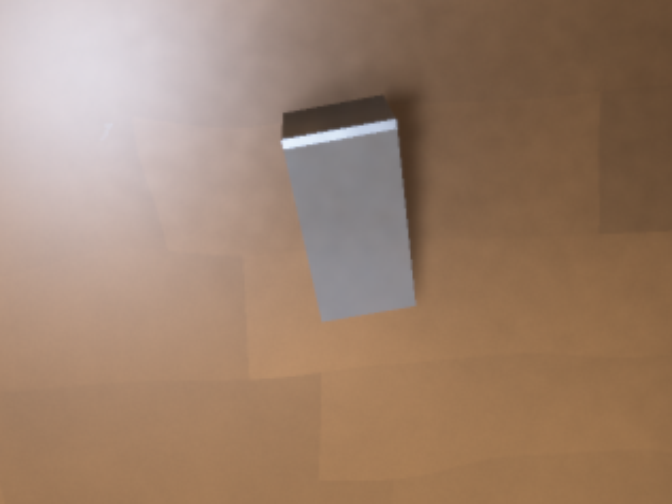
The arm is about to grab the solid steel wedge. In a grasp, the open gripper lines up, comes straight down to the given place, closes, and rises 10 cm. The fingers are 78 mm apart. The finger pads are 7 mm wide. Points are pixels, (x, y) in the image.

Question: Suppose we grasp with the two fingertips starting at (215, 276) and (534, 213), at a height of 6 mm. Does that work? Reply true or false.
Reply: true
